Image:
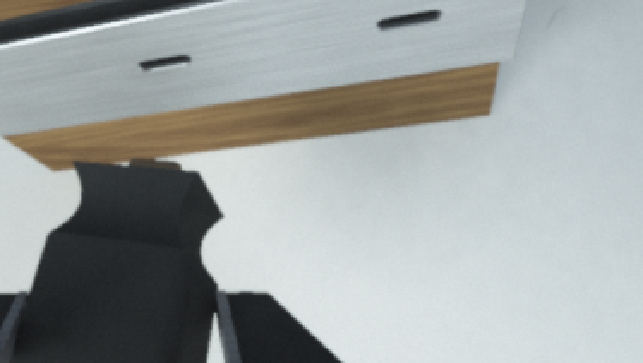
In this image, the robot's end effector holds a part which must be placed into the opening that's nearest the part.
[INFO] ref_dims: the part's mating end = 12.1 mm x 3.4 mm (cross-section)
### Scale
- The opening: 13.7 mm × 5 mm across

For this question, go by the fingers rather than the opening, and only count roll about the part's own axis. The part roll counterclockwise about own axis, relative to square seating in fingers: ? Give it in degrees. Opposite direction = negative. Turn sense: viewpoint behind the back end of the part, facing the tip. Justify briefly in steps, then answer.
Across its tip, its midline runs from (131, 160) to (180, 164)
Square in the fingers, that would run from (130, 157) to (181, 168)
So it's rolled about 17° counterclockwise
Answer: +17

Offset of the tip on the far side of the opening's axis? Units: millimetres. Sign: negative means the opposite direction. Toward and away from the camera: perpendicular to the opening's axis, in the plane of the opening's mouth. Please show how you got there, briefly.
Tip at (155, 162), opening at (164, 63)
Gap along the axis ≈ 28.1 mm
Pushed straight in, it lands at (154, 48)
Its miss has a component of 14.4 px to the near side
Scale that way ≈ 1.95 px/mm
Offset = 14.4 / 1.95 = 7.4 mm
Answer: -7.4

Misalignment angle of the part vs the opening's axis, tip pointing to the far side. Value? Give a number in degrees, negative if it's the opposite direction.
+4

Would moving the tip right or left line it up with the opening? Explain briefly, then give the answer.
Tip at (155, 162), opening at (164, 63)
Gap along the axis ≈ 28.1 mm
Pushed straight in, it lands at (154, 48)
Its miss has a component of 10.0 px left
Scale that way ≈ 4.09 px/mm
Offset = 10.0 / 4.09 = 2.4 mm
Answer: right

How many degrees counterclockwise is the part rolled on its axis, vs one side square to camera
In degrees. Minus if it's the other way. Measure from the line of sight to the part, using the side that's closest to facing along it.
+23

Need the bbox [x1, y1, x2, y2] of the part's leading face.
[131, 158, 181, 167]

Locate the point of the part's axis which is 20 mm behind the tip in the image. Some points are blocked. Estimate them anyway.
(134, 255)

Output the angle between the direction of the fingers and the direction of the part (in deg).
53

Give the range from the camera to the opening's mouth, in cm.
16.2 cm

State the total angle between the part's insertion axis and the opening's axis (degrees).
14
